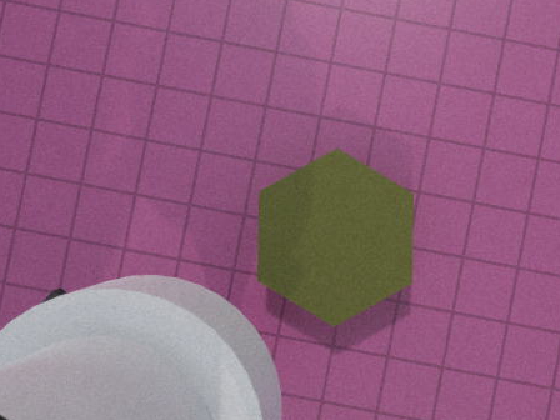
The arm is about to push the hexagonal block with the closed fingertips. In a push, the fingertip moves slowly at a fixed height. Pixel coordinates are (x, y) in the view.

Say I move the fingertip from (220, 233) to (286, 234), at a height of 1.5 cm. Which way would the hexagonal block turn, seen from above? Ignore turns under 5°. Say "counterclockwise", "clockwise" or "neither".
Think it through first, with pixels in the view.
In the view, it goes mostly right.
The center of mass is at (337, 235).
The push's line passes through the center of mass.
Pushing right, through the center of mass, slides it with almost no turn.
Answer: neither
